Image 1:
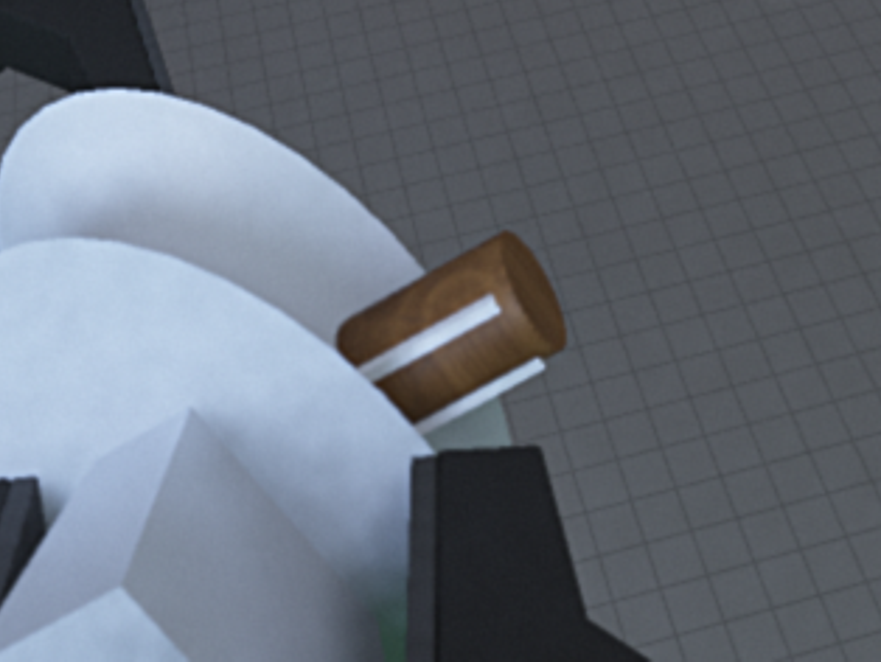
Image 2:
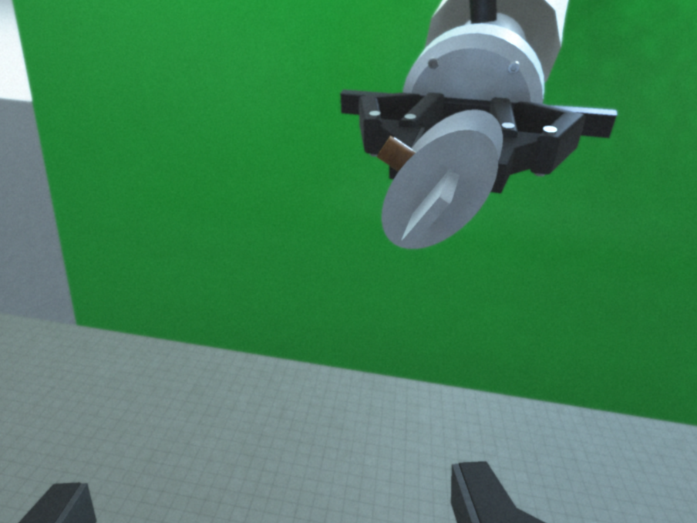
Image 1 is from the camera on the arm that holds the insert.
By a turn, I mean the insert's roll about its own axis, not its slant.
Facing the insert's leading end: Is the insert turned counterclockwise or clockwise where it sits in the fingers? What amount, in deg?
30° clockwise
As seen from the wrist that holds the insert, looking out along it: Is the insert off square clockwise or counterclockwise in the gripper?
counterclockwise
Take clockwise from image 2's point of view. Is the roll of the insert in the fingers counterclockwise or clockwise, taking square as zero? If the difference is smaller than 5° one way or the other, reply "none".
clockwise
